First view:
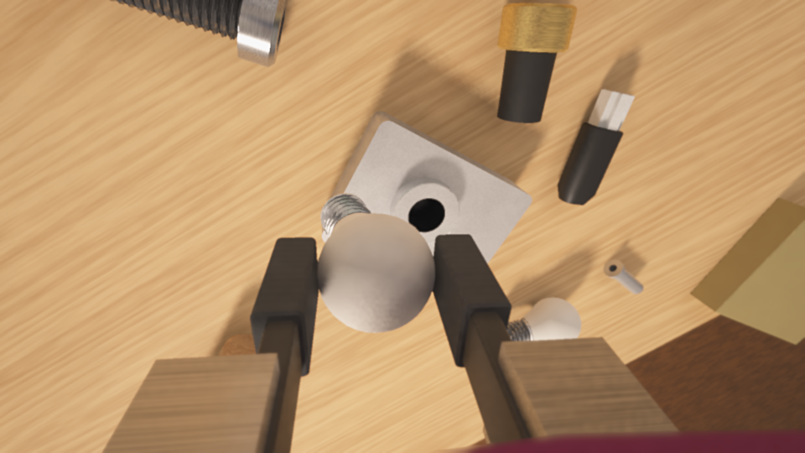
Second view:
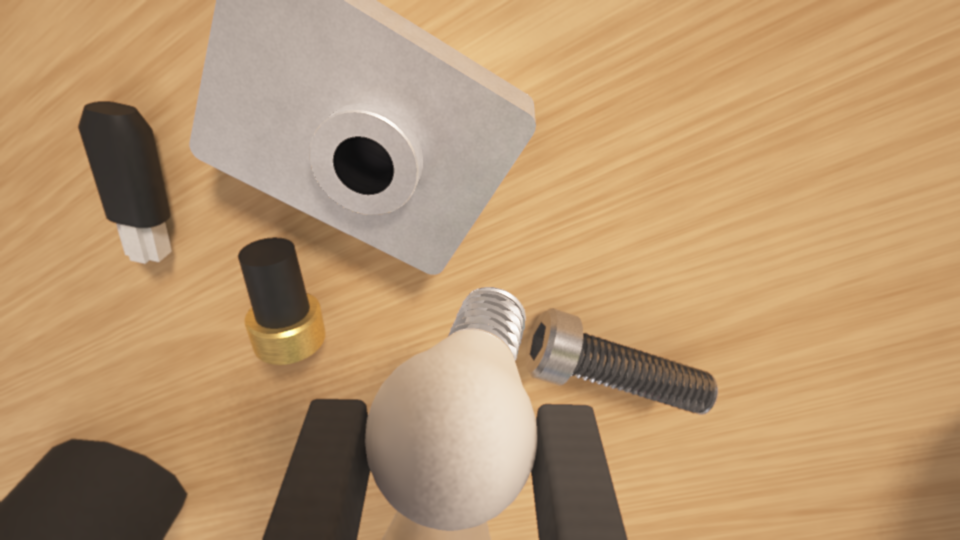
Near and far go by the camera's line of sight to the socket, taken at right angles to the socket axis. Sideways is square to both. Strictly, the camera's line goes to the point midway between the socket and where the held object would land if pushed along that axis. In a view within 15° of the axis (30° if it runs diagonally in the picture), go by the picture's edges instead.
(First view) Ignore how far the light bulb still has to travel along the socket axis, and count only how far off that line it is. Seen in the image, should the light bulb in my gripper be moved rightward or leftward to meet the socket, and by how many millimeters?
Rightward, 25.8 mm
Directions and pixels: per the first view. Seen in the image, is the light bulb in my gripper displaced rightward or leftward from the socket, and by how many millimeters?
Leftward, 25.8 mm
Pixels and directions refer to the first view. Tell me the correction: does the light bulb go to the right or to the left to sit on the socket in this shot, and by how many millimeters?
To the right, 25.8 millimeters
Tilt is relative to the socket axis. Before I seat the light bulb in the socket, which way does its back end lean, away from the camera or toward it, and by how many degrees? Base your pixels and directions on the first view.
Away from the camera, by 4 degrees.
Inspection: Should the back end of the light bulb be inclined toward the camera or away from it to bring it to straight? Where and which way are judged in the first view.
The back end should be inclined 4° toward the camera.
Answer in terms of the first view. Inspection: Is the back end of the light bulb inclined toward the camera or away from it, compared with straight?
The back end is inclined 4° away from the camera.
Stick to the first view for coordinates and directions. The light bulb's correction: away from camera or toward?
Away from the camera.
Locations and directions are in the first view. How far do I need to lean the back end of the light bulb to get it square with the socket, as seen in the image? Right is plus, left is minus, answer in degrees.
-9°
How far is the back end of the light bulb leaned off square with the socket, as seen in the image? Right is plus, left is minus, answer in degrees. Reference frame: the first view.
9°
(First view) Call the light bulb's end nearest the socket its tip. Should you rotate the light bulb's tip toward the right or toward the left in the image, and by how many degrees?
Toward the right, 9°
